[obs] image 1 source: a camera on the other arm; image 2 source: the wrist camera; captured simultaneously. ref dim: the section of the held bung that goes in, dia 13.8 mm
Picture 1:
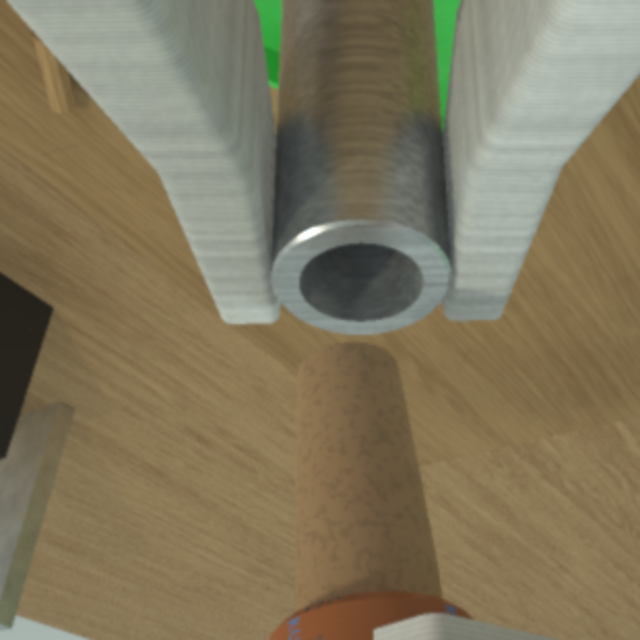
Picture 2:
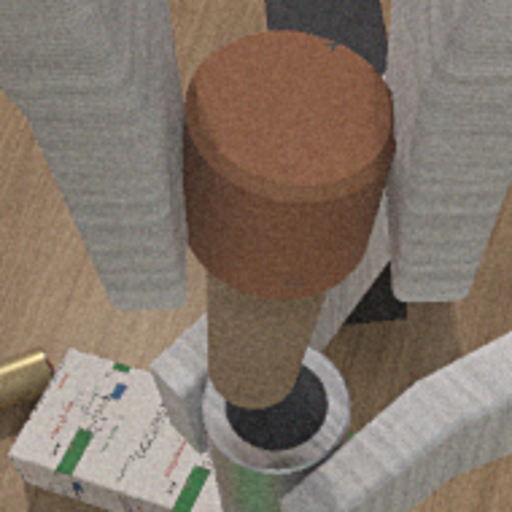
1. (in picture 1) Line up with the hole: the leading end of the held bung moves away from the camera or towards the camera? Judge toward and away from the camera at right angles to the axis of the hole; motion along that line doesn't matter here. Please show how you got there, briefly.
Picture 1: leading end at [348, 375], hole at [361, 285]
Picture 2: leading end at [252, 369], hole at [276, 403]
Let g be the gap along the axis, d the offset away from picture 1's camera, and s the offset to the right in picture 1
s ≈ -1.6 mm
In picture 1 it looks 9.7 mm out along the axis: 0.79 g + 0.61 d + 0.01 s = 9.7
In picture 2 it looks 4.6 mm out along the axis: 0.45 g - 0.55 d - 0.7 s = 4.6
Solving: g = 10.5 mm, d = 2.3 mm
=> towards
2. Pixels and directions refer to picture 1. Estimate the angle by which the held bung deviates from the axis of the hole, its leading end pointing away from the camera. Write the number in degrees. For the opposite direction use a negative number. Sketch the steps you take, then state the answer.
If it were straight, the held bung would be seen about 59° from end-on
It's seen about 52° from end-on
Its back end leans 59 - 52 = 7° towards the camera, so its leading end points away from the camera
=> 7
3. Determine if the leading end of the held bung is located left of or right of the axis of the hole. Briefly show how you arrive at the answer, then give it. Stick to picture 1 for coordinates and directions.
Leading end at [348, 375], hole at [361, 285]
Gap along the axis ≈ 10.4 mm
Pushed straight in, it lands at [347, 297]
Its miss has a component of 13.6 px left
Scale that way ≈ 8.76 px/mm
Offset = 13.6 / 8.76 = 1.6 mm
=> left
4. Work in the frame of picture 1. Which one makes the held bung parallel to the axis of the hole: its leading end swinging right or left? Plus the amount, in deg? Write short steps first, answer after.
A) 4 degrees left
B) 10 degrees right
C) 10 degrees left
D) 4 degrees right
Leading end at [348, 375]
20 mm back along its center line: [363, 536]
If it were straight, that would be at [349, 546]
The difference has a component of 14.1 px right
At about 10.02 px/mm, that's 14.1 / 10.02 = 1.4 mm
Its back end leans asin(1.4 / 20) = 4° that way, so its leading end points left
=> D
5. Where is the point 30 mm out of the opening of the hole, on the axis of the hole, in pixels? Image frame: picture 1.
[364, 533]
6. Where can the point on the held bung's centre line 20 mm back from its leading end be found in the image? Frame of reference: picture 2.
[267, 278]
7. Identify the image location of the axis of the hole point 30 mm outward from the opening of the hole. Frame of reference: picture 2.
[268, 280]
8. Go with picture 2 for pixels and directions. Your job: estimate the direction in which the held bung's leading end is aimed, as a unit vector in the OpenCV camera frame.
[-0.13, 0.38, 0.92]
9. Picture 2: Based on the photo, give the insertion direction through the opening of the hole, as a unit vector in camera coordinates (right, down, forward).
[0.00, 0.36, 0.93]
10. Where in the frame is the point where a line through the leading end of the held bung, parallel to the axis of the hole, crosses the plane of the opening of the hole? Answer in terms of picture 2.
[256, 406]
